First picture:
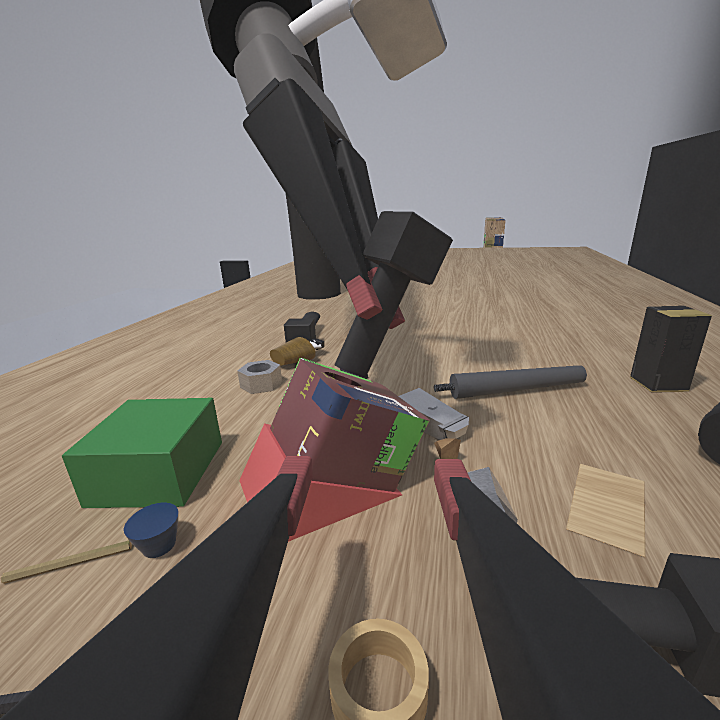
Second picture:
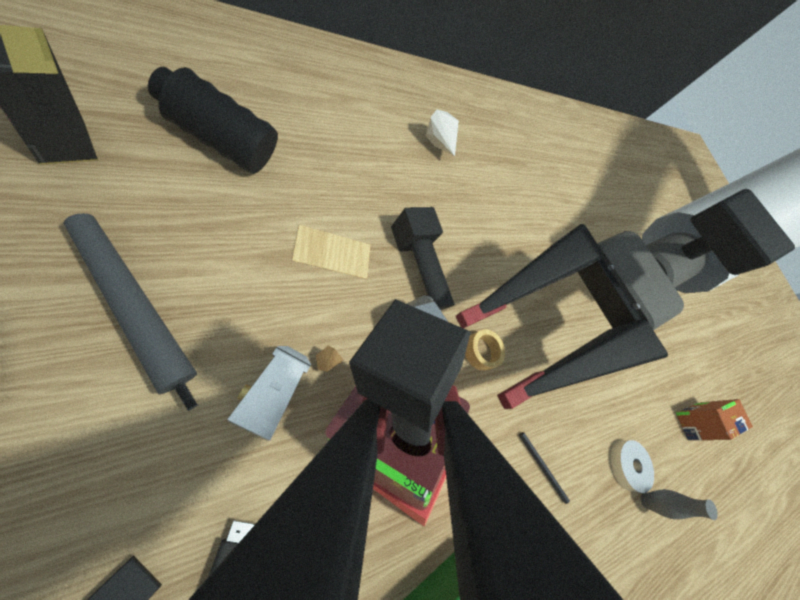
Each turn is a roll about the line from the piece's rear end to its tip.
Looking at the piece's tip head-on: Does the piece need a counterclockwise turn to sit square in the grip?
No
